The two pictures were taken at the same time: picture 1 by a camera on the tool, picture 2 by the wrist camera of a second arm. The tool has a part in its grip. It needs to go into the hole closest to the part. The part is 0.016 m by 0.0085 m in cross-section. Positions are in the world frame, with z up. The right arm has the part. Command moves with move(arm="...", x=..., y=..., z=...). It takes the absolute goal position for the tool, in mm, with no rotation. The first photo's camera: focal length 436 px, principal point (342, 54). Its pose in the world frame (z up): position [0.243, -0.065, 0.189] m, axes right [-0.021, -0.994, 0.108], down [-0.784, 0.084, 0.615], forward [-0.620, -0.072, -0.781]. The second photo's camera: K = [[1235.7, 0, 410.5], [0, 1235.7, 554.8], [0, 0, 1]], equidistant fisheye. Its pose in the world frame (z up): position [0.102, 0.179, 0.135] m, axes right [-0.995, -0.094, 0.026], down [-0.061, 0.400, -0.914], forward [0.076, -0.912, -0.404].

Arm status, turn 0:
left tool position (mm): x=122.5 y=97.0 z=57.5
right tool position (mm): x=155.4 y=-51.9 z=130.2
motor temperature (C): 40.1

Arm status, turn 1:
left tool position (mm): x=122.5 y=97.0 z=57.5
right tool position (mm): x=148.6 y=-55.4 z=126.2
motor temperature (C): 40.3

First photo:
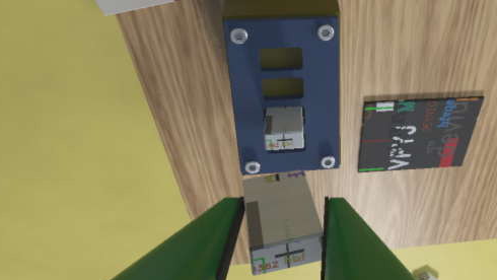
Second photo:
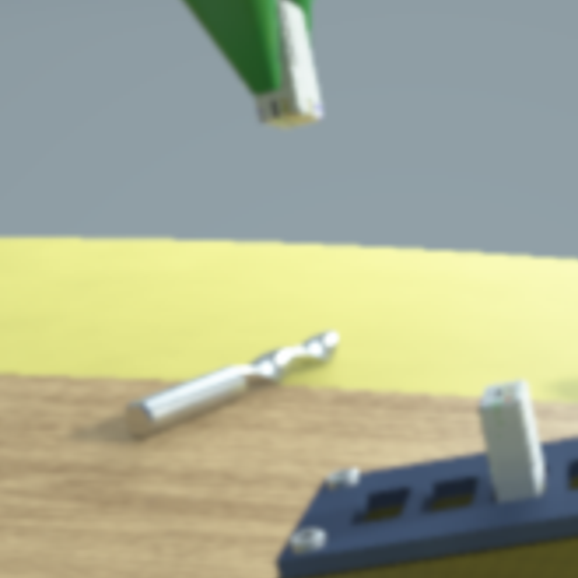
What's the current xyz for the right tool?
x=148.6 y=-55.4 z=126.2
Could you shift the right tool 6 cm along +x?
move(arm="right", x=208.6, y=-55.4, z=126.2)
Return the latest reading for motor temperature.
40.3 C
